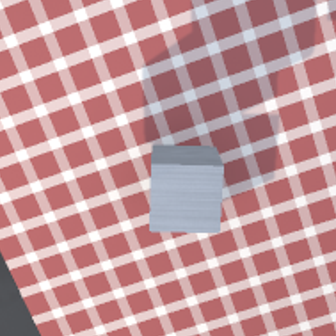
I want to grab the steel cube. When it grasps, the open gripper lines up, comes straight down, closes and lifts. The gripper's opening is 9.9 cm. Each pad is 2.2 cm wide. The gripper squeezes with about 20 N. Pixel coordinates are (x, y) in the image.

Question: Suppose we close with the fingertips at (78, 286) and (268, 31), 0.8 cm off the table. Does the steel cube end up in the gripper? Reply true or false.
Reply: true
